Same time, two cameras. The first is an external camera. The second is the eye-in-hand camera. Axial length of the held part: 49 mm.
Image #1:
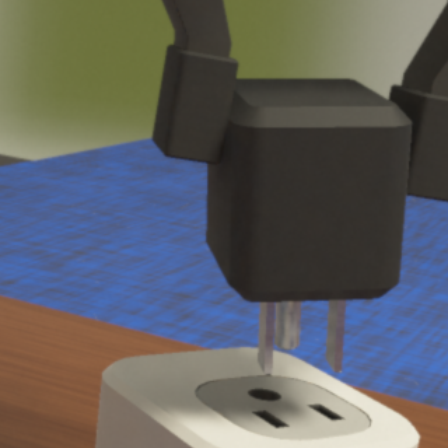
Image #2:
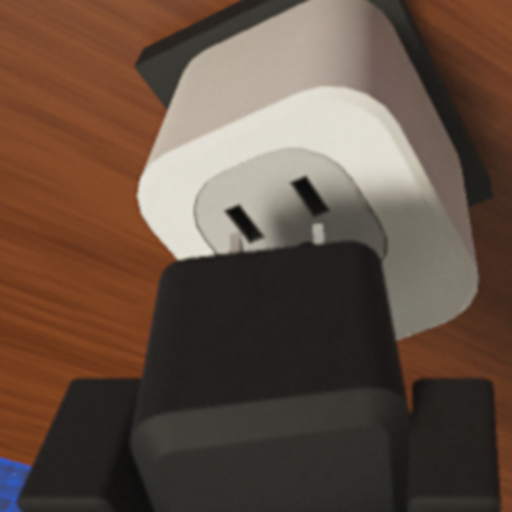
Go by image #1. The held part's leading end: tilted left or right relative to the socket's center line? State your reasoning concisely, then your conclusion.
Leading end at (293, 357)
30 mm back along its center line: (300, 199)
If it were straight, that would be at (316, 198)
The difference has a component of 15.0 px left
At about 5.65 px/mm, that's 15.0 / 5.65 = 2.7 mm
Its back end leans asin(2.7 / 30) = 5° that way, so its leading end points right
Answer: right

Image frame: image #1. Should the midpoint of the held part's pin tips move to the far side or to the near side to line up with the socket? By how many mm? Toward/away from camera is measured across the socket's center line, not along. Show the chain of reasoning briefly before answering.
Image #1: leading end at (293, 357), socket at (282, 405)
Image #2: leading end at (283, 268), socket at (292, 232)
Let g be the gap along the axis, d the offset away from image #1's camera, and s the offset to the right in image #1
s ≈ 0.7 mm
In image #1 it looks 9.1 mm out along the axis: 0.94 g + 0.34 d = 9.1
In image #2 it looks 6.1 mm out along the axis: 0.61 g + 0.79 d - 0.03 s = 6.1
Solving: g = 9.5 mm, d = 0.4 mm
Answer: near side, 0.4 mm

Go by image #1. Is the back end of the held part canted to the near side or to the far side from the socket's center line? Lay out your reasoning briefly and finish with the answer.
Leading end at (293, 357)
30 mm back along its center line: (300, 199)
If it were straight, that would be at (316, 198)
The difference has a component of 2.0 px to the near side
At about 1.01 px/mm, that's 2.0 / 1.01 = 2.0 mm
Its back end leans asin(2.0 / 30) = 4° that way, so its leading end points to the far side
Answer: near side

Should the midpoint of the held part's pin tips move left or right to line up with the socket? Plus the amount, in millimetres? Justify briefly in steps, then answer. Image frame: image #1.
Leading end at (293, 357), socket at (282, 405)
Gap along the axis ≈ 9.5 mm
Pushed straight in, it lands at (286, 405)
Its miss has a component of 3.9 px right
Scale that way ≈ 5.35 px/mm
Offset = 3.9 / 5.35 = 0.7 mm
Answer: left, 0.7 mm

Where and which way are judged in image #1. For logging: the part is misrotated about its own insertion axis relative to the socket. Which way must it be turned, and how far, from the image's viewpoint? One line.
counterclockwise 24 degrees

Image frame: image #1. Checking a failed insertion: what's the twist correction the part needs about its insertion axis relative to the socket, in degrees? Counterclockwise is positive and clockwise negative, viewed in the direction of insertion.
24°
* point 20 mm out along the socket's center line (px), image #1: (297, 303)
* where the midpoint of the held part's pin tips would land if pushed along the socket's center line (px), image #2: (288, 233)

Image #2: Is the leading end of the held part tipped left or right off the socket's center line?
left
